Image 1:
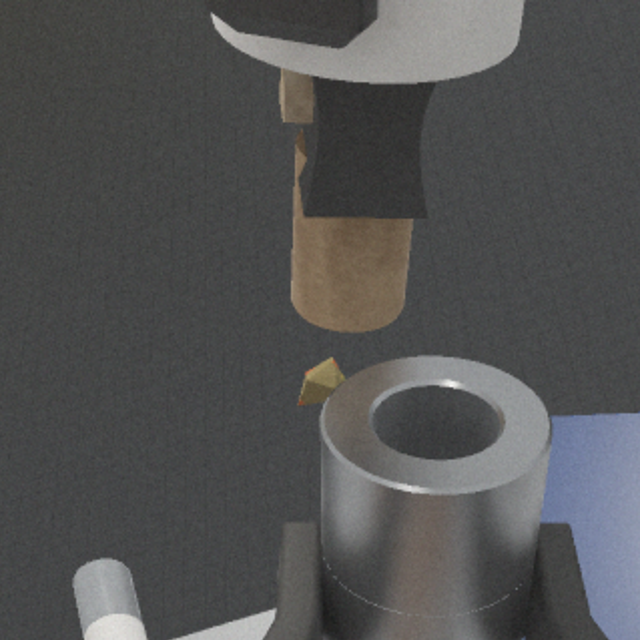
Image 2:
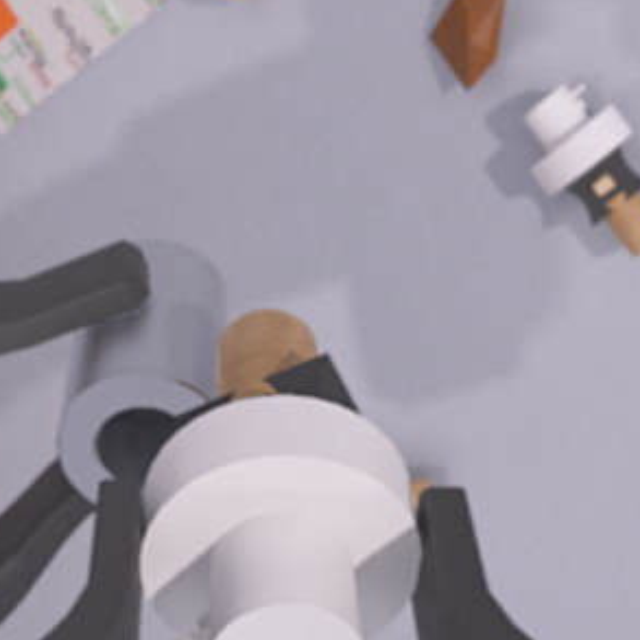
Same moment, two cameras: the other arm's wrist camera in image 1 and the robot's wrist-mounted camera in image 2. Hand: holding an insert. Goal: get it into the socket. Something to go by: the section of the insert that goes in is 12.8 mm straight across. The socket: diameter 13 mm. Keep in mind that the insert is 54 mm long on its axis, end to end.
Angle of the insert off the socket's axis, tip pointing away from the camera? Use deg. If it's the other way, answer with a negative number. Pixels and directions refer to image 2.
-3.0
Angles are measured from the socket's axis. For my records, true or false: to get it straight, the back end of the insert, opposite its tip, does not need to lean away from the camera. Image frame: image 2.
True
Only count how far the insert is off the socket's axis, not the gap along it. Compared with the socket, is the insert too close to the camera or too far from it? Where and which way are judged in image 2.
Too close
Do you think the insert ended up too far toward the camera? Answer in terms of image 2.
Yes
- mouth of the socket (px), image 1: [436, 418]
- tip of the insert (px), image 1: [347, 303]
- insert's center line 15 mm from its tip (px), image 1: [355, 176]
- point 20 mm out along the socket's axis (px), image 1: [448, 236]
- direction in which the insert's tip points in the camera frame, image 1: [-0.06, 0.72, 0.70]
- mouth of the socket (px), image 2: [144, 449]
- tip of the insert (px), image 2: [266, 350]
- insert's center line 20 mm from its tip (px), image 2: [272, 446]
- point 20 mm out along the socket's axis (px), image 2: [137, 542]
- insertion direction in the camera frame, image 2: [0.01, -0.62, 0.78]
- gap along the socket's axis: 1.0 mm
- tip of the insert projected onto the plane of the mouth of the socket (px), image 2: [266, 346]
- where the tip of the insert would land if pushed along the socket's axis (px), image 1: [347, 310]
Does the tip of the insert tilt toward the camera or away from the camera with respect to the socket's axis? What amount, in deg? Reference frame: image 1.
0.3° away
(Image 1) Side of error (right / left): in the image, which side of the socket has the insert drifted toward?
Left
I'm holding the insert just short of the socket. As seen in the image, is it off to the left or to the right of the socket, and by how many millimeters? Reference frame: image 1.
To the left, 10.0 mm
